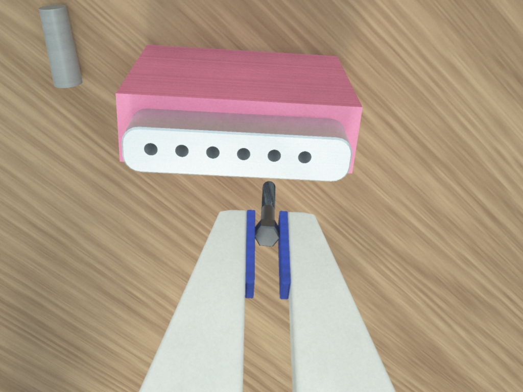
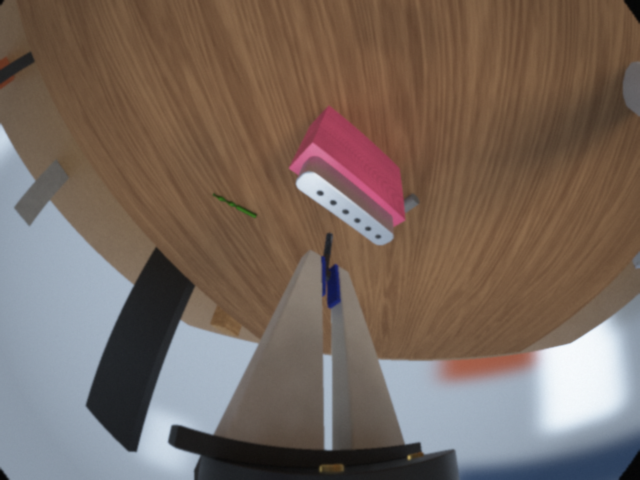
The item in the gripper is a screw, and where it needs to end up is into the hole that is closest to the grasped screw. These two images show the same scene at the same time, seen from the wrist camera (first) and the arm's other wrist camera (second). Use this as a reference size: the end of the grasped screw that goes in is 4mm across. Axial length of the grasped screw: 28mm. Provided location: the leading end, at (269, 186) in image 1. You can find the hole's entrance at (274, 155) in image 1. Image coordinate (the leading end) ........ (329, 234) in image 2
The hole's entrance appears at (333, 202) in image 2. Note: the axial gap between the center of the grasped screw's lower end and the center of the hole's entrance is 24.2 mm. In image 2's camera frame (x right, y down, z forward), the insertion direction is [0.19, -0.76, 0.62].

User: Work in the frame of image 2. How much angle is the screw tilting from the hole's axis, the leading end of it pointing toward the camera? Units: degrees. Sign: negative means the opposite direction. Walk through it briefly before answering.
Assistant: Leading end at (329, 234)
10 mm back along its center line: (327, 249)
If it were straight, that would be at (326, 248)
The difference has a component of 0.2 px away from the camera
At about 1.1 px/mm, that's 0.2 / 1.1 = 0.2 mm
Its back end leans asin(0.2 / 10) = 1° that way, so its leading end points toward the camera
So: 1
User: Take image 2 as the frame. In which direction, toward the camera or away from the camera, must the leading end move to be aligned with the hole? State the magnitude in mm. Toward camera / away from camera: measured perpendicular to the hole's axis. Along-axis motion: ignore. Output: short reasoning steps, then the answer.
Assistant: Image 2: leading end at (329, 234), hole at (333, 202)
Image 1: leading end at (269, 186), hole at (274, 155)
Let g be the gap along the axis, d the offset away from image 2's camera, and s the offset to the right in image 2
s ≈ 1.7 mm
In image 2 it looks 17.9 mm out along the axis: 0.68 g + 0.73 d - 0.01 s = 17.9
In image 1 it looks 9.2 mm out along the axis: 0.42 g - 0.83 d + 0.37 s = 9.2
Solving: g = 24.3 mm, d = 1.9 mm
So: 1.9 mm toward
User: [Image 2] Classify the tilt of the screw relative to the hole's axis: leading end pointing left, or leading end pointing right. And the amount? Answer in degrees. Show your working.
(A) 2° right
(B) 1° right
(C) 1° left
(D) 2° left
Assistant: Leading end at (329, 234)
10 mm back along its center line: (327, 249)
If it were straight, that would be at (326, 248)
The difference has a component of 0.8 px right
At about 1.87 px/mm, that's 0.8 / 1.87 = 0.4 mm
Its back end leans asin(0.4 / 10) = 2° that way, so its leading end points left
So: D
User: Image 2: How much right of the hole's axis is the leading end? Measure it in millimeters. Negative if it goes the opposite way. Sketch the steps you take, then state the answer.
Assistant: Leading end at (329, 234), hole at (333, 202)
Gap along the axis ≈ 24.2 mm
Pushed straight in, it lands at (335, 205)
Its miss has a component of 2.7 px right
Scale that way ≈ 1.6 px/mm
Offset = 2.7 / 1.6 = 1.7 mm
So: 1.7
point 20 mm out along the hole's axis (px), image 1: (276, 182)
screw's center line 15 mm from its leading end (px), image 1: (268, 211)
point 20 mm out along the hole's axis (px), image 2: (328, 226)
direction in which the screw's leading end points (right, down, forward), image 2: [0.15, -0.78, 0.61]
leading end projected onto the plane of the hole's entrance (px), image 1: (267, 153)
